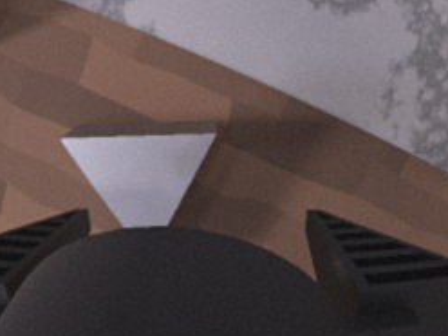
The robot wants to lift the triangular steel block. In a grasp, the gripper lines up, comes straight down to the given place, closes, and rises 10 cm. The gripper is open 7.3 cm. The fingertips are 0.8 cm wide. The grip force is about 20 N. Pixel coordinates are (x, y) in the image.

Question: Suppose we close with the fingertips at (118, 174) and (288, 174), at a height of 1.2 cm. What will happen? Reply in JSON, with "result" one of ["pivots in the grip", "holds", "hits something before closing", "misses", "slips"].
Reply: {"result": "hits something before closing"}
